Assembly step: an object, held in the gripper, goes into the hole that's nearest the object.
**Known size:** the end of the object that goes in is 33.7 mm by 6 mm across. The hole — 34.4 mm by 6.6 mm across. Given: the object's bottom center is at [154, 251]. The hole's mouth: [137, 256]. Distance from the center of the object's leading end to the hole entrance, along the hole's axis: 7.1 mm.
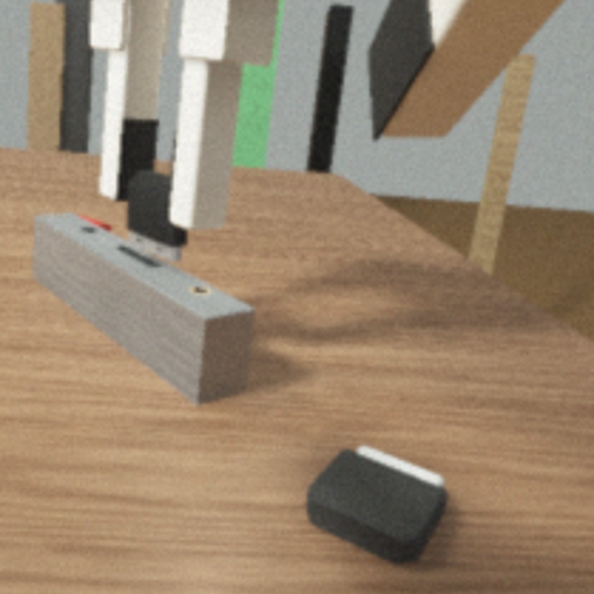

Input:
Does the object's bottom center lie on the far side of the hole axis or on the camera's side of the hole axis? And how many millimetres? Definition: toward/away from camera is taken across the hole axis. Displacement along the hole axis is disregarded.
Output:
Hard to tell from this view: somewhere between 22.0 mm to the camera's side and 3.0 mm to the camera's side. A closer look or another angle would help.
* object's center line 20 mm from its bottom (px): [157, 206]
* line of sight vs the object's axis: 74°
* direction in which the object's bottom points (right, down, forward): [-0.07, 0.97, 0.25]
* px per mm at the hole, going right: 2.2
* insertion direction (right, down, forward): [-0.09, 0.96, 0.25]
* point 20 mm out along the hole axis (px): [140, 214]
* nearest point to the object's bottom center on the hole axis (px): [138, 241]
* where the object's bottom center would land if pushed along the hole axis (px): [153, 266]
